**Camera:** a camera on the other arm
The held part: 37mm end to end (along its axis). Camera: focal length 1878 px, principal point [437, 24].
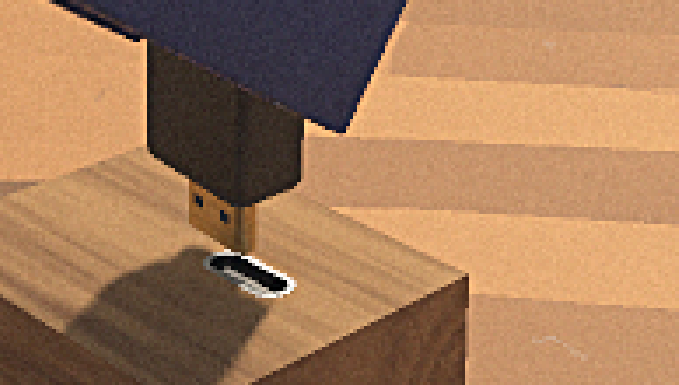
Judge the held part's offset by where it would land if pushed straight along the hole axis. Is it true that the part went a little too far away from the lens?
Yes
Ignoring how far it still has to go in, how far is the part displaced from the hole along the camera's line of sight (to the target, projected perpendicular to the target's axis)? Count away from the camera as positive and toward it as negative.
+4 mm
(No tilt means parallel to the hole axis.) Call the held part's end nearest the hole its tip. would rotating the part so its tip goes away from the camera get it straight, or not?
no
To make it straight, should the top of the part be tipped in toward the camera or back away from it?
It should be tipped 4 degrees back away from the camera.
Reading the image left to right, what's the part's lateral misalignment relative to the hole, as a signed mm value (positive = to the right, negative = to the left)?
-2 mm
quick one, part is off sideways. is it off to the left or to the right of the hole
to the left
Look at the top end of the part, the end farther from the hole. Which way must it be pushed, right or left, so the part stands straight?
Left
